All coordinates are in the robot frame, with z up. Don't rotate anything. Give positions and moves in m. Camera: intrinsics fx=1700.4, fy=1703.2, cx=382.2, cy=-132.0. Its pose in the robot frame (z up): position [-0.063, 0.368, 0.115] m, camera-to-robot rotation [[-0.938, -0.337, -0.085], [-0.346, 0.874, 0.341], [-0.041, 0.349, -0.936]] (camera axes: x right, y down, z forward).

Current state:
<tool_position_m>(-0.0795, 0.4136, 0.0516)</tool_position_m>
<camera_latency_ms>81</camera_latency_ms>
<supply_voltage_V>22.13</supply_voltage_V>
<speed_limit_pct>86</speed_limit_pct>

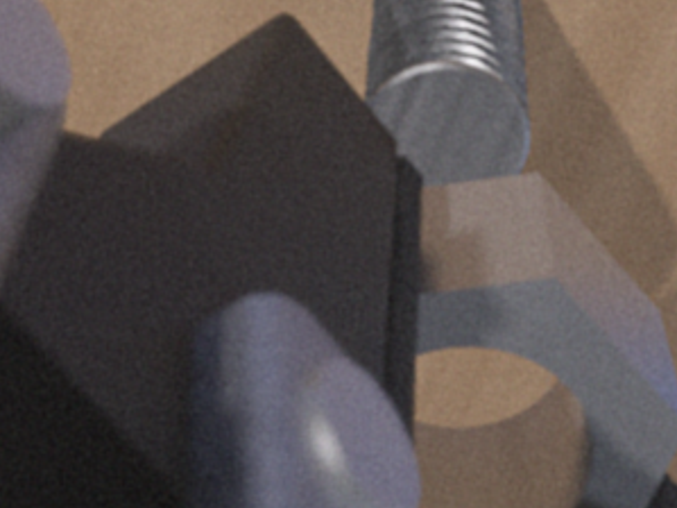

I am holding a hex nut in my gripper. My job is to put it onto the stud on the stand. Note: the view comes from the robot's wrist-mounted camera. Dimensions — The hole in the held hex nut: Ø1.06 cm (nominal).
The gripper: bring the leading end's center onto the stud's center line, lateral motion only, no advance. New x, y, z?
(-0.0790, 0.4145, 0.0516)
